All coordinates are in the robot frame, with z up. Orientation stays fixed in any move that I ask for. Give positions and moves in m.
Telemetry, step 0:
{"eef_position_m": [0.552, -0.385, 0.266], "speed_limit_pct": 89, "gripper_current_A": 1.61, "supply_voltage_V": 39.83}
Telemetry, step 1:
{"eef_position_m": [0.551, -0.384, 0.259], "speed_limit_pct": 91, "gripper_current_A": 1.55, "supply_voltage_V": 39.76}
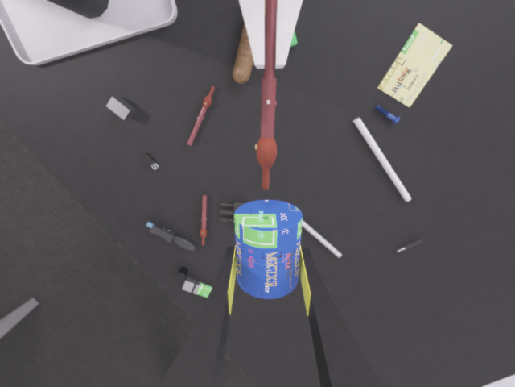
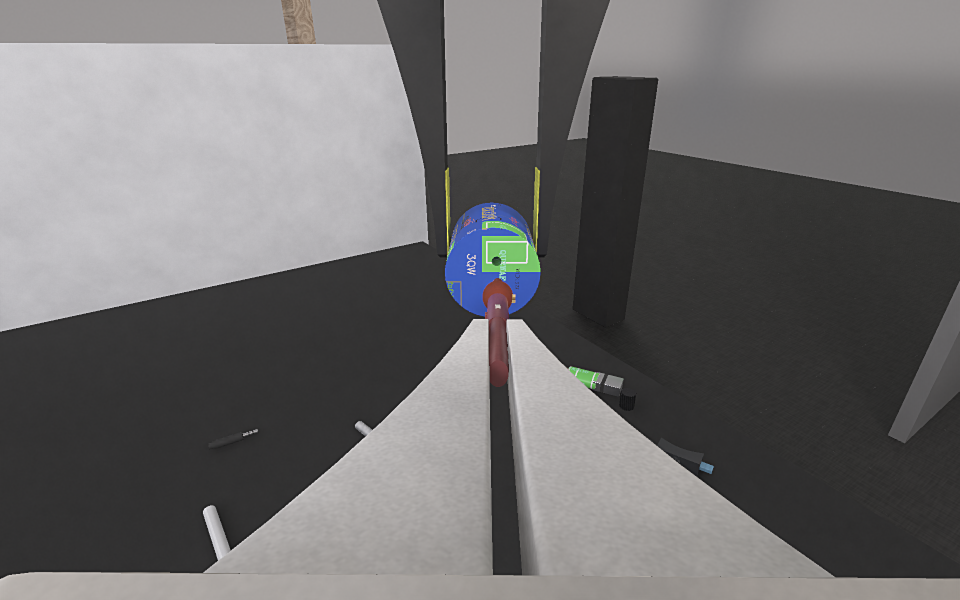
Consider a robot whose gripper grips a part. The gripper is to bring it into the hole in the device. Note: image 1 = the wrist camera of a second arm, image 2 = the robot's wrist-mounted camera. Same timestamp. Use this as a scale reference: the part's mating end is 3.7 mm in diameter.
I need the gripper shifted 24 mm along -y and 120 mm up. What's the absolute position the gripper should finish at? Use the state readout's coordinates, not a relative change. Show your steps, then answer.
Now at [0.551, -0.384, 0.259]
Move by [0.000, -0.024, 0.120]
x: 0.551 + 0.000 = 0.551
y: -0.384 - 0.024 = -0.408
z: 0.259 + 0.120 = 0.379
Answer: [0.551, -0.408, 0.379]
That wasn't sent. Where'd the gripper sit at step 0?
[0.552, -0.385, 0.266]
